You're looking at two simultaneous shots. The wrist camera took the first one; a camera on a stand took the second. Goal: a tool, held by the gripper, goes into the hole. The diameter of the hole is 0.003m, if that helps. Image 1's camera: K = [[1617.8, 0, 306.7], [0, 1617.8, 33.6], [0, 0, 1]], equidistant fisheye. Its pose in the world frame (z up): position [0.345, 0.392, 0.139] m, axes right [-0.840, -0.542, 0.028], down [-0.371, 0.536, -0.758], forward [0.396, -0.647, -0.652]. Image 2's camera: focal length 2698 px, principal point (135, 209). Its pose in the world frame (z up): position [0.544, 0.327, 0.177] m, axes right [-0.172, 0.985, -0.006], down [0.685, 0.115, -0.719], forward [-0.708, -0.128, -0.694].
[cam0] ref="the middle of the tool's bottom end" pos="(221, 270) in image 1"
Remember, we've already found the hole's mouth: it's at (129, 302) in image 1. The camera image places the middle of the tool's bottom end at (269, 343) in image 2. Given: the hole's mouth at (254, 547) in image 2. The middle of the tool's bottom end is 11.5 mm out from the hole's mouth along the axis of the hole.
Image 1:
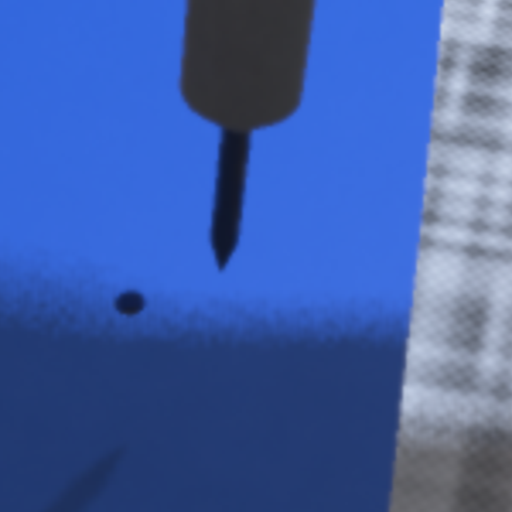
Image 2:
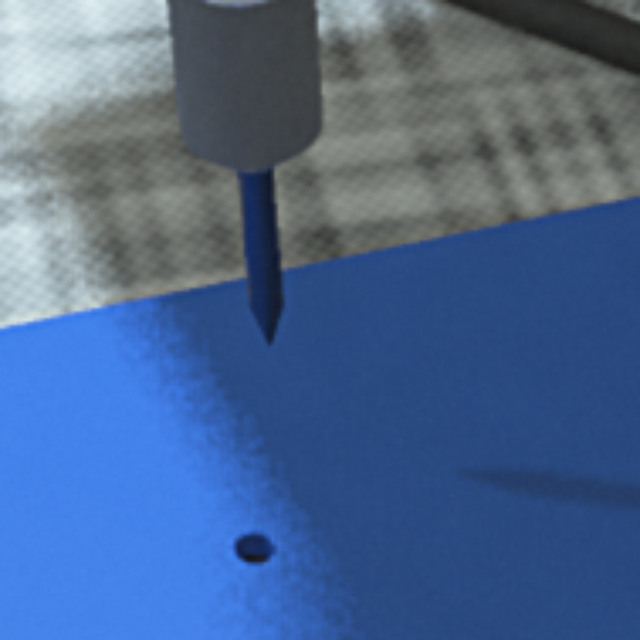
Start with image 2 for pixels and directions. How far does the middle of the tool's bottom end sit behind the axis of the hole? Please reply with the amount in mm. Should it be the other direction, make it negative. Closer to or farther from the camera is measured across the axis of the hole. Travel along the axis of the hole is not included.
+10.9
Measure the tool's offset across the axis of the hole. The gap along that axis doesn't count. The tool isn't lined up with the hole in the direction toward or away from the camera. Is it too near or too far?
Too far
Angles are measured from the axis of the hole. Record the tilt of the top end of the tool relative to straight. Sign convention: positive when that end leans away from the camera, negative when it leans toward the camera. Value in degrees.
2.9°
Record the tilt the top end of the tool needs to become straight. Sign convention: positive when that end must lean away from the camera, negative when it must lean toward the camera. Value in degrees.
-2.9°
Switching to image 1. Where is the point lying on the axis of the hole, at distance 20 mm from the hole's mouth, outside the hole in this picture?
(118, 162)
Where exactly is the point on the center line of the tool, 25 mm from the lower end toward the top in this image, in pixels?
(244, 60)
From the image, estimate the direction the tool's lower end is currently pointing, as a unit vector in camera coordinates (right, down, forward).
[-0.11, 0.79, 0.60]
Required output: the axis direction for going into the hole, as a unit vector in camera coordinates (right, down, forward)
[-0.03, 0.76, 0.65]
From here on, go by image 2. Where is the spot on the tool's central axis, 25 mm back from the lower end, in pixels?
(249, 89)
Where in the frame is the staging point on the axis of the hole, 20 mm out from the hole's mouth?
(261, 371)
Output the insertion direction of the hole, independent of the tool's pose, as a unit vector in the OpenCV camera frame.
[0.01, 0.72, 0.69]
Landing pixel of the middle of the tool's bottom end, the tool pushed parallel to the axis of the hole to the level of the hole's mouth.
(265, 441)
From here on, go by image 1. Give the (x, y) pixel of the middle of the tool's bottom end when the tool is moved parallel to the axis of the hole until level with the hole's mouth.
(222, 346)
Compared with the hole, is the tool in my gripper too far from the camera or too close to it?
It's too close to the camera.
